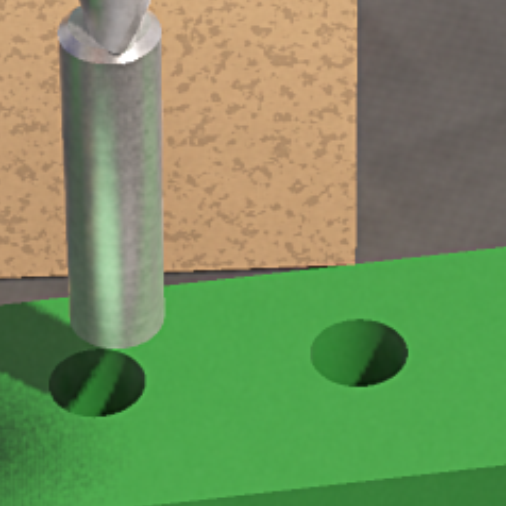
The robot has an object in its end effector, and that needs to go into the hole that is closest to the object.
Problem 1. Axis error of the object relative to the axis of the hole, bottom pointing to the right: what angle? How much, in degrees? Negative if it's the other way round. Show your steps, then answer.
Bottom at [117, 323]
30 mm back along its center line: [110, 57]
If it were straight, that would be at [98, 58]
The difference has a component of 12.2 px to the right
At about 11.93 px/mm, that's 12.2 / 11.93 = 1.0 mm
Its top leans asin(1.0 / 30) = 2° that way, so its bottom points to the left
Answer: -2
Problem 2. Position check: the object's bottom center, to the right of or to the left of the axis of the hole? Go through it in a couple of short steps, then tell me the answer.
Bottom at [117, 323], hole at [97, 382]
Gap along the axis ≈ 8.6 mm
Pushed straight in, it lands at [122, 391]
Its miss has a component of 24.1 px to the right
Scale that way ≈ 10.7 px/mm
Offset = 24.1 / 10.7 = 2.3 mm
Answer: Right
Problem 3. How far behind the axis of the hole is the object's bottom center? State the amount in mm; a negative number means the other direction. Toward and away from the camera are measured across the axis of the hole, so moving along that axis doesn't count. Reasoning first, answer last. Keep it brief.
Bottom at [117, 323], hole at [97, 382]
Gap along the axis ≈ 8.6 mm
Pushed straight in, it lands at [122, 391]
Its miss has a component of 10.5 px toward the viewer
Scale that way ≈ 7.47 px/mm
Offset = 10.5 / 7.47 = 1.4 mm
Answer: -1.4
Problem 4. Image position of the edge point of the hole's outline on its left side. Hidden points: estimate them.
[48, 386]
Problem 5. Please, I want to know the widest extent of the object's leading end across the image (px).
76 px
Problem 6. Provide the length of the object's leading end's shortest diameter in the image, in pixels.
51 px
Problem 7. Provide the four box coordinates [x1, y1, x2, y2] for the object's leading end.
[79, 297, 154, 349]
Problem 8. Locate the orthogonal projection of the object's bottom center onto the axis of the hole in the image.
[91, 314]
